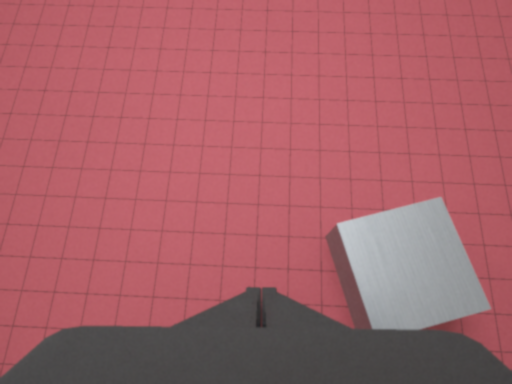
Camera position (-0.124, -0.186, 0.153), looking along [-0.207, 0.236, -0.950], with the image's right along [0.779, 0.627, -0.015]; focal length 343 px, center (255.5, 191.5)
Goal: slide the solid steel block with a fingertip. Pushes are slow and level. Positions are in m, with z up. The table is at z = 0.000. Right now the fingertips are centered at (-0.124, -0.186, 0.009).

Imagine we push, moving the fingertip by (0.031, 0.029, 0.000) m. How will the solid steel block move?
It slides, and turns counterclockwise by about 20° (seen from above).

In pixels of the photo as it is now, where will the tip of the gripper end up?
(366, 298)

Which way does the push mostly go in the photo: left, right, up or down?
right

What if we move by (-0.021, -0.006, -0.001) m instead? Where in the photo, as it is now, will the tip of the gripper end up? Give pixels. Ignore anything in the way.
(210, 283)

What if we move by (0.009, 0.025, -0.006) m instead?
(314, 272)
